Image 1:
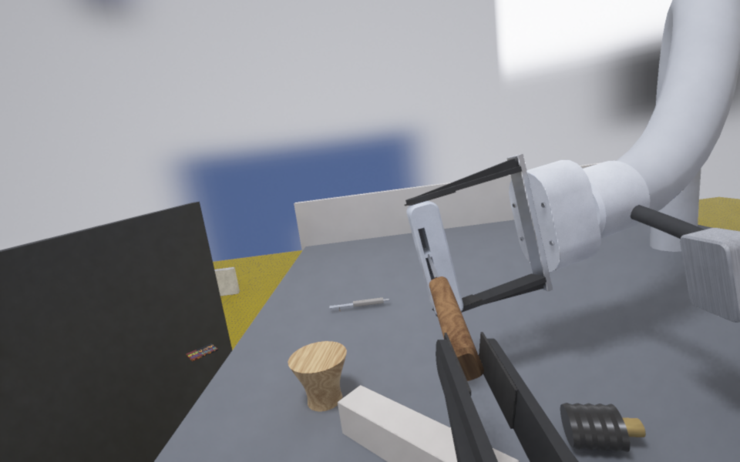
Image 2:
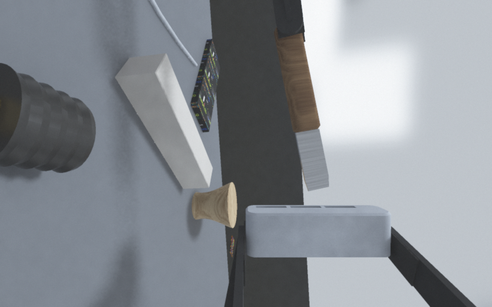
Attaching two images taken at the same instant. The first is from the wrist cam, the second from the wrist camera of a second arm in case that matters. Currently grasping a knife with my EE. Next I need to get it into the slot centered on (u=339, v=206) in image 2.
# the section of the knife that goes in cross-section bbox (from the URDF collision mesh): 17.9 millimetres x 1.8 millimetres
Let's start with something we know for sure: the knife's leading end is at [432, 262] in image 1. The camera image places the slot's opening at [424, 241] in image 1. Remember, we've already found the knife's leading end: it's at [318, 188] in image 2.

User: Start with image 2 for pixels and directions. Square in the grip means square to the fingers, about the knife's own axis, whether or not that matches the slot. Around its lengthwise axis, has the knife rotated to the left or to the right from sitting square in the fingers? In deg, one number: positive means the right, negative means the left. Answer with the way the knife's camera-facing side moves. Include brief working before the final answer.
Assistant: Across its tip, its midline runs from [308, 191] to [328, 186]
Square in the fingers, that would run from [307, 190] to [330, 187]
So it's rolled about 25° to the right
So: 25
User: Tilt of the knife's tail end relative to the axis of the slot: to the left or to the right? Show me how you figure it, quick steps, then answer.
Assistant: Tip at [318, 188]
50 mm back along its center line: [304, 119]
If it were straight, that would be at [319, 117]
The difference has a component of 14.3 px to the left
At about 1.47 px/mm, that's 14.3 / 1.47 = 9.7 mm
Its tail end leans asin(9.7 / 50) = 11° that way, so its tip points to the right
So: left
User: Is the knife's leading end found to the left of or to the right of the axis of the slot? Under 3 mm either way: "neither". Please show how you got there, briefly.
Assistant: Tip at [318, 188], slot at [339, 206]
Gap along the axis ≈ 12.8 mm
Pushed straight in, it lands at [318, 206]
Its miss has a component of 21.4 px to the left
Scale that way ≈ 1.5 px/mm
Offset = 21.4 / 1.5 = 14.3 mm
So: left
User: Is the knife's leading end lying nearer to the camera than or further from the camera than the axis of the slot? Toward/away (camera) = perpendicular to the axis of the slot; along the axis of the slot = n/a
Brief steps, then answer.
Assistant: Image 2: tip at [318, 188], slot at [339, 206]
Image 1: tip at [432, 262], slot at [424, 241]
Let g be the gap along the axis, d the offset away from image 2's camera, and s the offset to the right in image 2
s ≈ -14.3 mm
In image 2 it looks 11.1 mm out along the axis: 0.97 g + 0.23 d + 0.01 s = 11.1
In image 1 it looks 16.3 mm out along the axis: 0.21 g - 0.68 d - 0.71 s = 16.3
Solving: g = 12.8 mm, d = -5.1 mm
So: nearer
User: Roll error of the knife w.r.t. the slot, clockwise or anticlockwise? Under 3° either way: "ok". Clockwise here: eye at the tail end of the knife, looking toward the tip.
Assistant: anticlockwise
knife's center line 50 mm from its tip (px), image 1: [442, 294]
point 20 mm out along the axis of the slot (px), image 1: [428, 245]
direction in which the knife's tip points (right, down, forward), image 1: [0.02, -0.32, 0.95]
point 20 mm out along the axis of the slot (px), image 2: [340, 178]
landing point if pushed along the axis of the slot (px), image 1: [429, 259]
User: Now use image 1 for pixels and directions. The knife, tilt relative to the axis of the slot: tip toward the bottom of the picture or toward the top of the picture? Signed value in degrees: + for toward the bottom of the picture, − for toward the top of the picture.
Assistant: -11
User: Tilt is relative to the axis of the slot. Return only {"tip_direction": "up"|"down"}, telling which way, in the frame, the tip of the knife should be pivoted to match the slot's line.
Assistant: {"tip_direction": "down"}
